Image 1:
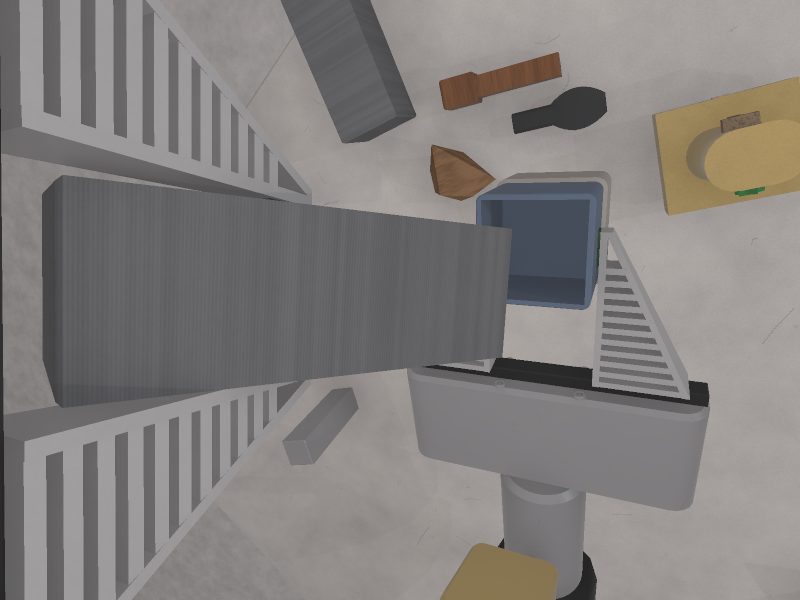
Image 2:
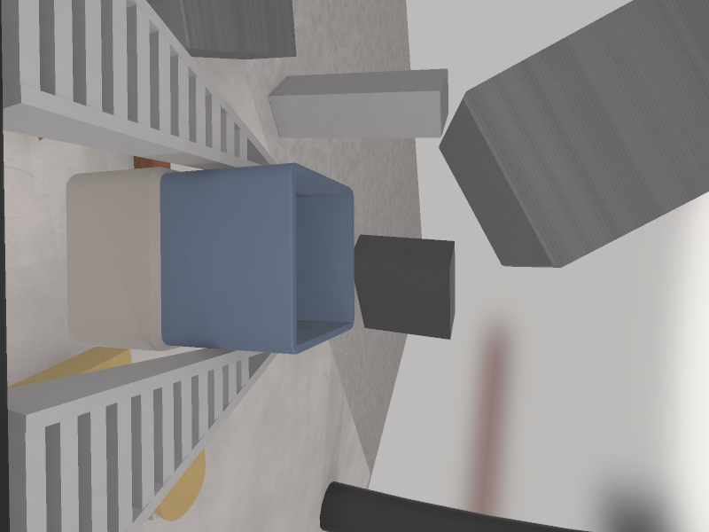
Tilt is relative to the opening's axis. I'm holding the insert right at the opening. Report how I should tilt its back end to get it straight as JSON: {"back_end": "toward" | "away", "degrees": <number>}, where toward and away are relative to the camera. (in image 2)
{"back_end": "toward", "degrees": 17}
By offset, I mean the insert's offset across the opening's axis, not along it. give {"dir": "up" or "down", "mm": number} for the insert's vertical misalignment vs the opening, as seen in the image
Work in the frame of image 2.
{"dir": "up", "mm": 13.7}
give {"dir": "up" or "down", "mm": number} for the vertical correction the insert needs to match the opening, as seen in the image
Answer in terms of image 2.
{"dir": "down", "mm": 13.7}
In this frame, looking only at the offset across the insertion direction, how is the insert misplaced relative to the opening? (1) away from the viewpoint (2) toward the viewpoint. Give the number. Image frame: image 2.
2
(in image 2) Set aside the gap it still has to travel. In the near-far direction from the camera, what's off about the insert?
It's too near the camera.
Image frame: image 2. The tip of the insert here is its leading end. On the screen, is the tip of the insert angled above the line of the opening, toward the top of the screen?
No
